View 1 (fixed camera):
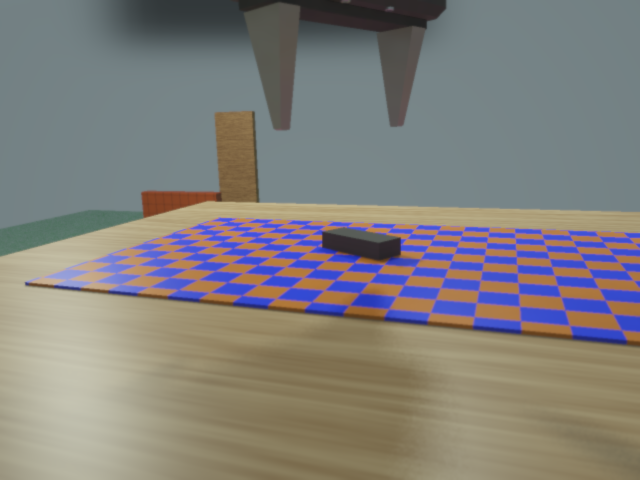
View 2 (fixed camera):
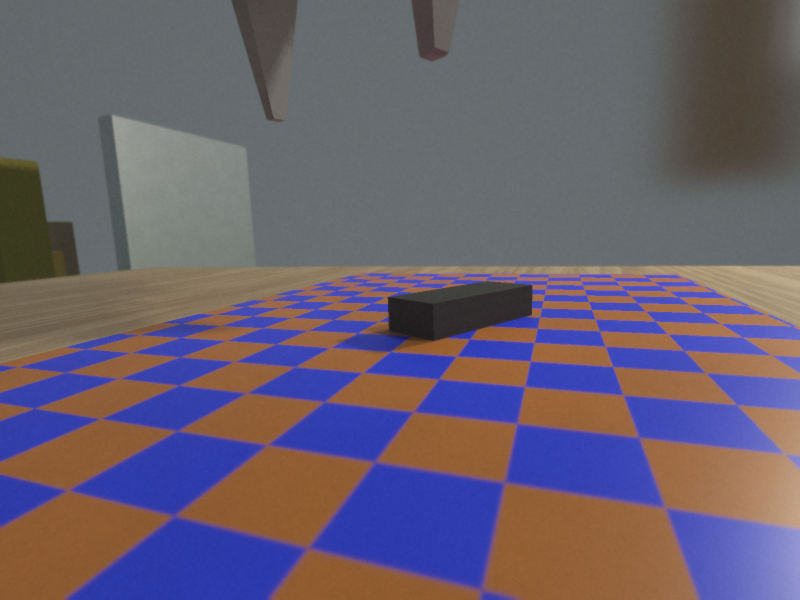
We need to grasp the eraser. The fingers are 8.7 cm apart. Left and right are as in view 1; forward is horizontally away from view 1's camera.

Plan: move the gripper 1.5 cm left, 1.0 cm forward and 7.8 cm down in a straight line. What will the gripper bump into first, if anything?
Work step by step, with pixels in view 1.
Path of the gripper's tip: (345, 128) to (322, 257)
Height above the table: 8.3 cm to 0.5 cm
After 7.4 cm, a finger hits the eraser at (368, 235).
Answer: The eraser
